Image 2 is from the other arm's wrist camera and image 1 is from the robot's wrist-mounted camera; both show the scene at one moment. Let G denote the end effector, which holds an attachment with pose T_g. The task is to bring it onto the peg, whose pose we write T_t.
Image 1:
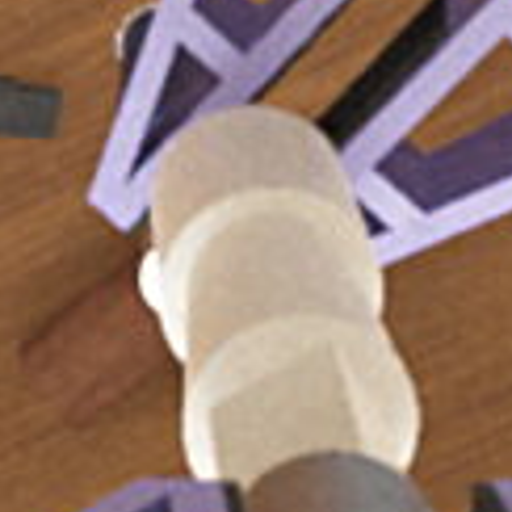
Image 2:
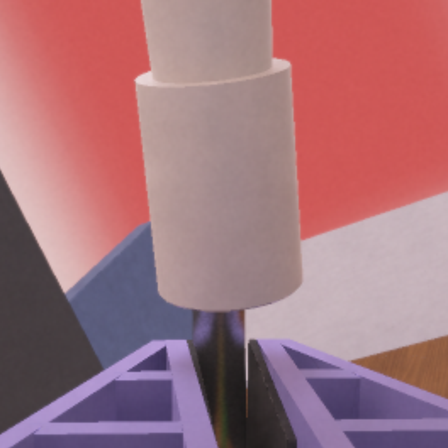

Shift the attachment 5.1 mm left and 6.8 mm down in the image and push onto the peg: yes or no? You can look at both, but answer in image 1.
No. Tilt the attachment's rear end 4.3 deg up in the image, pivoting on its leading end. Then make that move, and guide it straight on.
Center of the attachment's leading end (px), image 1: (249, 201)
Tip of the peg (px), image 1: (182, 278)
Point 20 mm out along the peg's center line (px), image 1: (188, 344)
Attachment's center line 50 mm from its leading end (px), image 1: (303, 436)
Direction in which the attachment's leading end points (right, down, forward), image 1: [-0.01, -0.35, 0.94]
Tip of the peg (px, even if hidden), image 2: (218, 274)
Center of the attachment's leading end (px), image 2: (230, 285)
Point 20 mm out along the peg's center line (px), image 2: (215, 106)
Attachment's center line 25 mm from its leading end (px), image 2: (210, 53)
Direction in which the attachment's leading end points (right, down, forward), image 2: [0.12, 0.93, 0.34]
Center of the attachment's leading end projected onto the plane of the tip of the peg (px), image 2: (230, 303)
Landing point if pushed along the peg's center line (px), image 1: (247, 195)
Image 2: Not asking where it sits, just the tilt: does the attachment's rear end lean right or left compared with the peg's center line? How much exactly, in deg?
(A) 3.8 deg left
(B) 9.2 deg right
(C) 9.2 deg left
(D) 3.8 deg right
A
